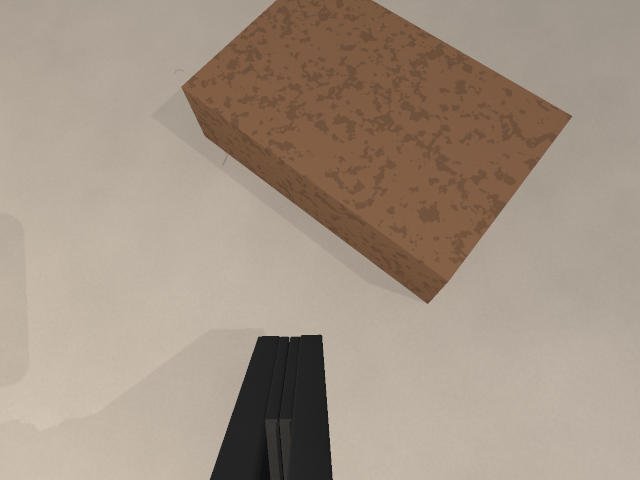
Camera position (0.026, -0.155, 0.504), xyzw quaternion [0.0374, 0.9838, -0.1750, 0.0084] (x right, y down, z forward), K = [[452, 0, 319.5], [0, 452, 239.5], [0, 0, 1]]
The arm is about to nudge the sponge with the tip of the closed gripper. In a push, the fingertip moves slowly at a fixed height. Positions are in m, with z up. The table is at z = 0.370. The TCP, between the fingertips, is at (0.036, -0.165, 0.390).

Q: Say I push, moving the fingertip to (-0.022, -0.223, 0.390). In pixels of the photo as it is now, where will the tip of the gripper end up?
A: (480, 144)

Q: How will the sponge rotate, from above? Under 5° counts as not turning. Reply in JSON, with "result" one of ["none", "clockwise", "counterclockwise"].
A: {"result": "counterclockwise"}
